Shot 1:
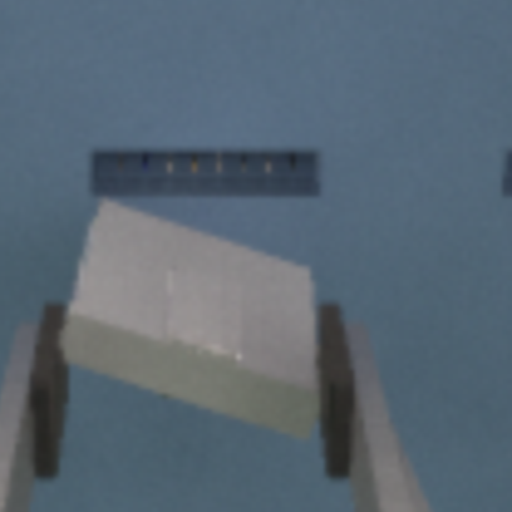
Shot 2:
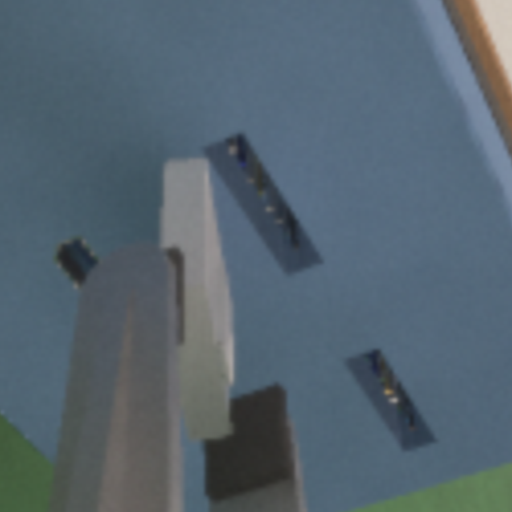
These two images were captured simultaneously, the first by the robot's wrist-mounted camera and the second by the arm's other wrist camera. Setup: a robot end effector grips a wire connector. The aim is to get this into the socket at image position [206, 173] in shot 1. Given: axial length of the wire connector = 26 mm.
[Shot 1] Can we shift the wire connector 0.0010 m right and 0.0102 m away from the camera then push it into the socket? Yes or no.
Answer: No. That move goes the wrong way. Turn the wire connector 19.8° counterclockwise, as seen from its tail end. Move the wire connector 0.0010 m right and 0.0102 m toward the camera. Then push it straight in.
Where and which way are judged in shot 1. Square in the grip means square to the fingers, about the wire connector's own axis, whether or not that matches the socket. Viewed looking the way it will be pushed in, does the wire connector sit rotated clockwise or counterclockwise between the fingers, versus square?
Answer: clockwise
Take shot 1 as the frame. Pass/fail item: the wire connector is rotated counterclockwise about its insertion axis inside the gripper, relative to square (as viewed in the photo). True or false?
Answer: False
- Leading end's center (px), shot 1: (199, 251)
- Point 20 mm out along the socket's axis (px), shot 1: (207, 257)
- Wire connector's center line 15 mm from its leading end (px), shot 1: (194, 318)
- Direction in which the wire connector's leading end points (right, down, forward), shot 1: [0.04, -0.34, 0.94]
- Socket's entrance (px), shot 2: (265, 208)
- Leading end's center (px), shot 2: (198, 232)
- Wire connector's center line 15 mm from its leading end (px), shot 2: (197, 305)
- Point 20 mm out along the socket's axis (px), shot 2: (272, 310)
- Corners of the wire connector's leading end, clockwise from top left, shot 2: (165, 160), (205, 156), (228, 297), (192, 300)
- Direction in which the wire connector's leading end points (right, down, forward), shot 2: [-0.02, -0.64, 0.77]
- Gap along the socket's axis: 0.0008 m
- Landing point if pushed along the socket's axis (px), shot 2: (198, 228)
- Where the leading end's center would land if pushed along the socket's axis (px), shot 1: (199, 248)
